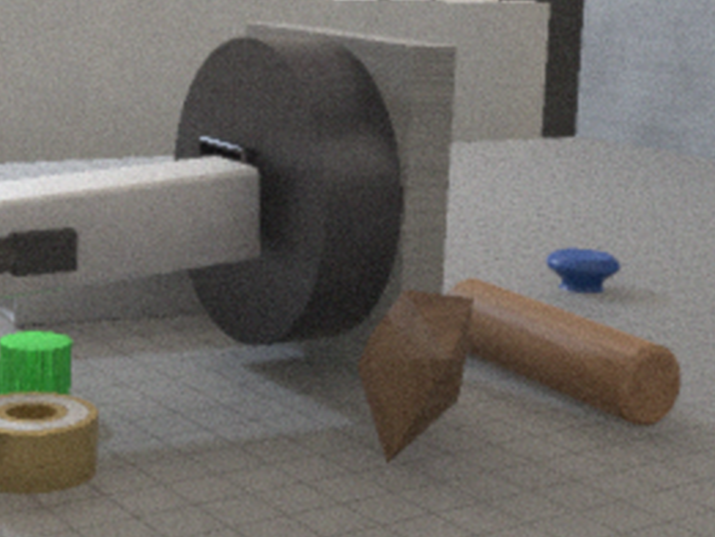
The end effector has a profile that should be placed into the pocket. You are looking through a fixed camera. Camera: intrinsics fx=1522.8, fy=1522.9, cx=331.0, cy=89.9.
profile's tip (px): [235, 206]
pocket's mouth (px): [218, 190]
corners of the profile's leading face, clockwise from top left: [212, 155], [258, 168], [259, 259], [214, 241]
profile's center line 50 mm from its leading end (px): [98, 225]
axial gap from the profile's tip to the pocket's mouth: 1.6 mm
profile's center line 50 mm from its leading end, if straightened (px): [97, 214]
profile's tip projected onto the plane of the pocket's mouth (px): [240, 206]

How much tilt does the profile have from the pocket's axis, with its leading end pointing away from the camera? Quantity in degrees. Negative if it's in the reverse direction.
1

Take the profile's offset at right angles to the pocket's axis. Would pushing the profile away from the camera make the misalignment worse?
No

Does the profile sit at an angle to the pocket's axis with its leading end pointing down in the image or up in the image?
up

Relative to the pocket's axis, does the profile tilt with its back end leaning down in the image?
yes

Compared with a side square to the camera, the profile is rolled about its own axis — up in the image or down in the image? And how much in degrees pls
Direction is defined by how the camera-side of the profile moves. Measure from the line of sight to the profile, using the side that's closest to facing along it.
down, 14°

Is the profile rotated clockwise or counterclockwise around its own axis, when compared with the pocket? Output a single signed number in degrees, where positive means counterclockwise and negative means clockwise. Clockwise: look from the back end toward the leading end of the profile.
0

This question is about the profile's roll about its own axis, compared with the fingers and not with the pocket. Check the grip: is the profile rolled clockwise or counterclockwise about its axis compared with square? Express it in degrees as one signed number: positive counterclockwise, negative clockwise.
0
